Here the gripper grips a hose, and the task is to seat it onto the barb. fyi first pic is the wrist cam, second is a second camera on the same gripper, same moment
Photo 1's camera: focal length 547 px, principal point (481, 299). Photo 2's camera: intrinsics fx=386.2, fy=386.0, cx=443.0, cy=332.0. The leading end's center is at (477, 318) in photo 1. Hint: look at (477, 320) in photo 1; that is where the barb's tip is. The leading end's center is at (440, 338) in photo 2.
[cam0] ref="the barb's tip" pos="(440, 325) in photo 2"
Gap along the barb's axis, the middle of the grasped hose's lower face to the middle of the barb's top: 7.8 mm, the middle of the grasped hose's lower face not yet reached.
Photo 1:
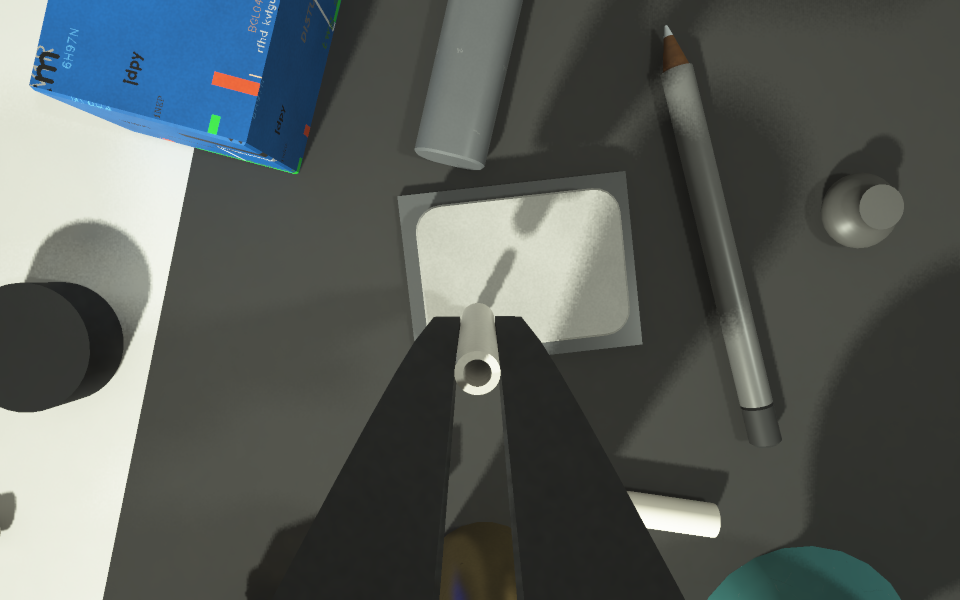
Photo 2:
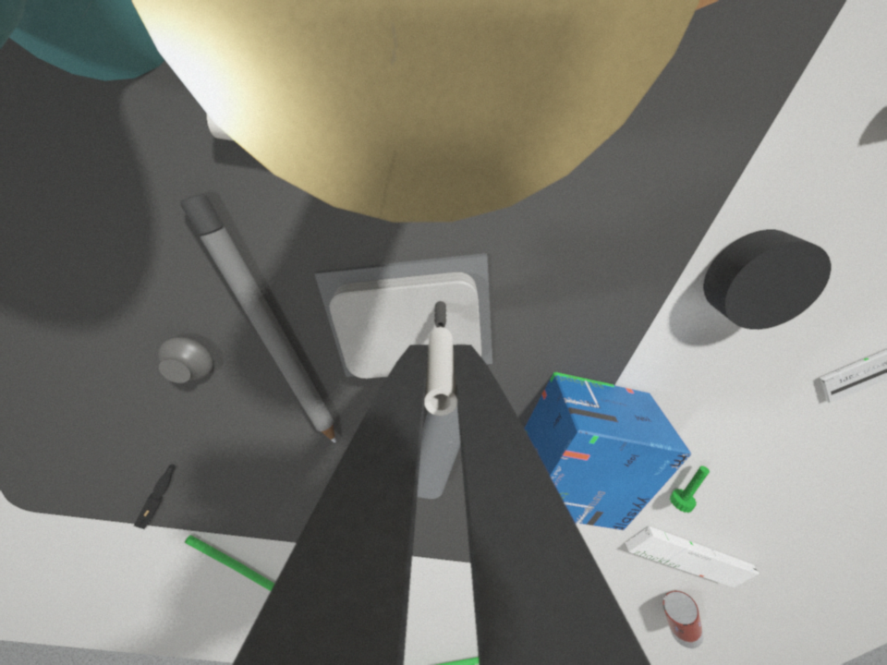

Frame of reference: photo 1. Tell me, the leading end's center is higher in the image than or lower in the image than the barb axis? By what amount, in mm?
Higher, 1 mm

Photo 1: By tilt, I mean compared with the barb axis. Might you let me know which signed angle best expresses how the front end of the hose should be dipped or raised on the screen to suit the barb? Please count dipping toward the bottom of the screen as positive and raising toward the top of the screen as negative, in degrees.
+9°

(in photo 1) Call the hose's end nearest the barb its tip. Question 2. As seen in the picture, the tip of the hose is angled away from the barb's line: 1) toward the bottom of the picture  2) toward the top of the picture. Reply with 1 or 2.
2

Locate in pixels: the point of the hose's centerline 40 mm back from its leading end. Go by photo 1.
(477, 365)

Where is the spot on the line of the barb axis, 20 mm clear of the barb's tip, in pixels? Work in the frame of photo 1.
(477, 327)

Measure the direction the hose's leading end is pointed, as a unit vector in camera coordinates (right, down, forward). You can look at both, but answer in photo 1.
[-0.01, -0.20, 0.98]

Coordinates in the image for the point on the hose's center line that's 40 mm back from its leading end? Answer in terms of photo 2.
(440, 393)

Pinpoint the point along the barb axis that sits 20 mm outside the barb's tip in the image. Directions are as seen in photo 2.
(440, 353)

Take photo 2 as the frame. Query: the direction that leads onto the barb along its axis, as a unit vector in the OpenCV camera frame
[-0.01, -0.53, 0.85]

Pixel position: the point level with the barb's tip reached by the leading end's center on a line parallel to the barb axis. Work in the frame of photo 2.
(440, 327)

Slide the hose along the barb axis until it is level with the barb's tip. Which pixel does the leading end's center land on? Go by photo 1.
(477, 316)

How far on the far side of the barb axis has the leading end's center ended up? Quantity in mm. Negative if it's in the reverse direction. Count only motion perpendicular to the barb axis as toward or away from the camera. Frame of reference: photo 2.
1

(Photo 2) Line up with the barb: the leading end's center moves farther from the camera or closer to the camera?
Closer
